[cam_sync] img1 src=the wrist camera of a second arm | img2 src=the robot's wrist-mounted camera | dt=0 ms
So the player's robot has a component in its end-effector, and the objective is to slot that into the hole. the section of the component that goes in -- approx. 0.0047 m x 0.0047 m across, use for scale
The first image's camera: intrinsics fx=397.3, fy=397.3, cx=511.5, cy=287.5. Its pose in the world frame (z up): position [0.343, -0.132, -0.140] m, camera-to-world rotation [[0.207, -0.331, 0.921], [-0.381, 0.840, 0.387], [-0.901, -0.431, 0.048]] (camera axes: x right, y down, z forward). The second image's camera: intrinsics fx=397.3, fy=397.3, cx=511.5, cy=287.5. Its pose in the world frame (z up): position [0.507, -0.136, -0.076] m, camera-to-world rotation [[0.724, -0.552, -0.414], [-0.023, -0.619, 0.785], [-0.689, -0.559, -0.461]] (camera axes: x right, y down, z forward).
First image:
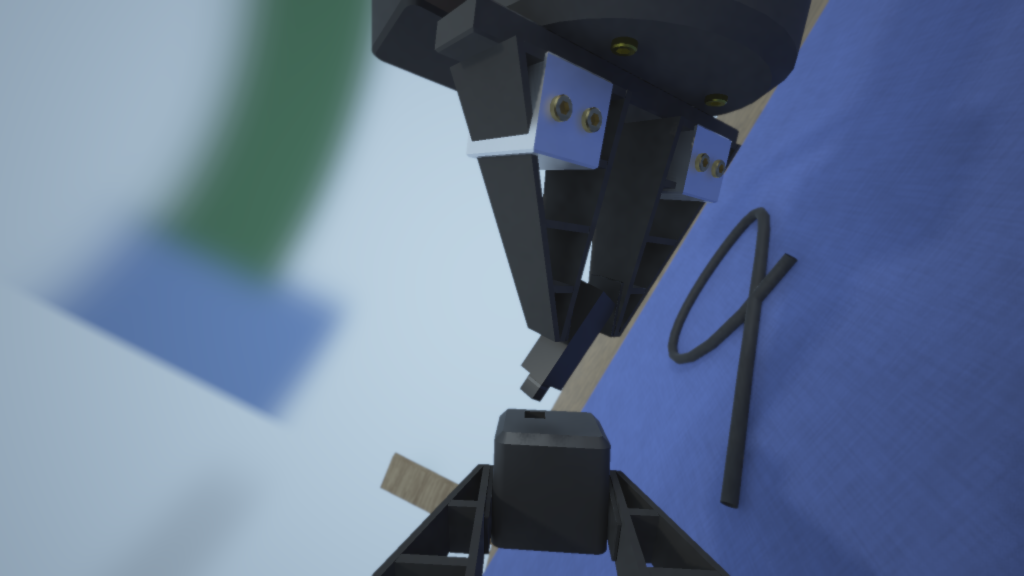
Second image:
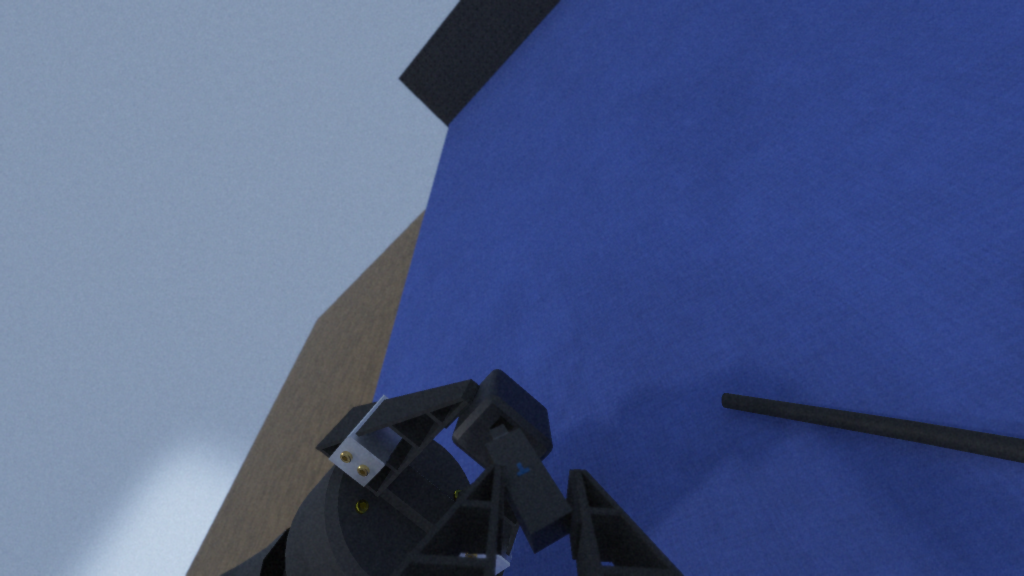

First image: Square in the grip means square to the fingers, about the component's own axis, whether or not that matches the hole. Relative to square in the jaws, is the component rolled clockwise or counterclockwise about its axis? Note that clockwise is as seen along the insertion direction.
Counterclockwise
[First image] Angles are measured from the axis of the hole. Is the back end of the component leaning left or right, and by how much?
Right, 31.7°
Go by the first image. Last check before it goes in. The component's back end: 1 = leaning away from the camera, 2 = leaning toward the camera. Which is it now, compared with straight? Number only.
1
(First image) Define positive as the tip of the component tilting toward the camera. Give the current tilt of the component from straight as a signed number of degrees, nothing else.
5.4
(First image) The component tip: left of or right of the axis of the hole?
Left
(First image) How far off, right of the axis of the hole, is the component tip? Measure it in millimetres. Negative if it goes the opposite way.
-1.5
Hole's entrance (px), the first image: (534, 414)
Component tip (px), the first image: (529, 395)
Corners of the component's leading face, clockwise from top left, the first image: (519, 388), (528, 391), (540, 402), (531, 399)
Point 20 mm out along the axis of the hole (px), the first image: (537, 339)
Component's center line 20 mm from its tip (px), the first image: (571, 332)
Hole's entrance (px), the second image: (501, 427)
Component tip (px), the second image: (497, 432)
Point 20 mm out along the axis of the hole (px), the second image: (498, 464)
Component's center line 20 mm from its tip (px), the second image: (527, 487)
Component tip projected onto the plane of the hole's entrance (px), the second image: (498, 424)
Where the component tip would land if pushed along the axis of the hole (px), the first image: (529, 414)
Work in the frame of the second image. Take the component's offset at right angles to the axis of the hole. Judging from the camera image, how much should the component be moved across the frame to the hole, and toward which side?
1.3 mm toward the right
